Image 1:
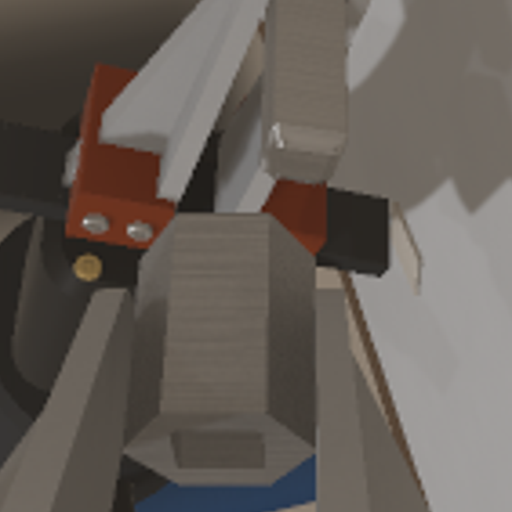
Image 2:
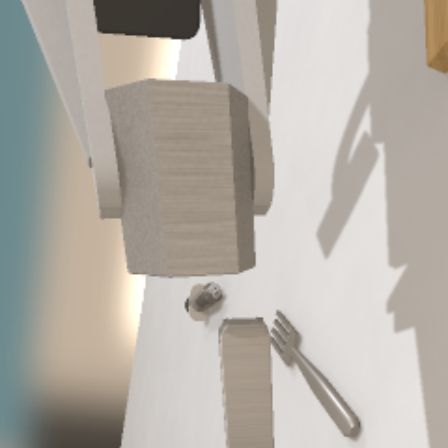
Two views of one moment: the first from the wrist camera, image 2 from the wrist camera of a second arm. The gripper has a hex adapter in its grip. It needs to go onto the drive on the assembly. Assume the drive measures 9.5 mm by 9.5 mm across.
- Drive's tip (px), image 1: [303, 165]
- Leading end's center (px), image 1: [228, 257]
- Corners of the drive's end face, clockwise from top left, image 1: [279, 141], [341, 150], [326, 187], [266, 179]
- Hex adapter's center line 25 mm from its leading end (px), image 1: [219, 446]
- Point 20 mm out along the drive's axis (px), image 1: [303, 304]
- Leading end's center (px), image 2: [194, 270]
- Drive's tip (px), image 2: [243, 321]
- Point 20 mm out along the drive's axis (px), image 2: [237, 206]
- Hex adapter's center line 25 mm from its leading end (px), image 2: [179, 98]
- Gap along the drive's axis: 10 mm
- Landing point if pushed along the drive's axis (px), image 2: [199, 331]
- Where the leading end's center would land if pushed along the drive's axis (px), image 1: [231, 189]

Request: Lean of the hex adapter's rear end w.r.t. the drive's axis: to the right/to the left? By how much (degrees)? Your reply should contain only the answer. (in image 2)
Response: 0°

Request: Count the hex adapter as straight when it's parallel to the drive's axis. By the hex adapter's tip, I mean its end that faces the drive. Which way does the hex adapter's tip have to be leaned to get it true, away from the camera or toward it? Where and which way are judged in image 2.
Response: Away

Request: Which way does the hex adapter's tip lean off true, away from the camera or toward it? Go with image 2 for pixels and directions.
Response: Toward

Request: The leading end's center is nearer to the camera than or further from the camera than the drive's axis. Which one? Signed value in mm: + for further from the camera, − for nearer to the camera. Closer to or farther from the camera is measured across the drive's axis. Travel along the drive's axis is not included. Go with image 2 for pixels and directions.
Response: -7

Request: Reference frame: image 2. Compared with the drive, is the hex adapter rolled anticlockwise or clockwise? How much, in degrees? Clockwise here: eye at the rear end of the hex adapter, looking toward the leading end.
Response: Anticlockwise, 13°

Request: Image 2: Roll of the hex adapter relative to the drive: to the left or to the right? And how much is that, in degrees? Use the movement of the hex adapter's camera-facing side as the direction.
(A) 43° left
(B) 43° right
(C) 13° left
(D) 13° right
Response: D
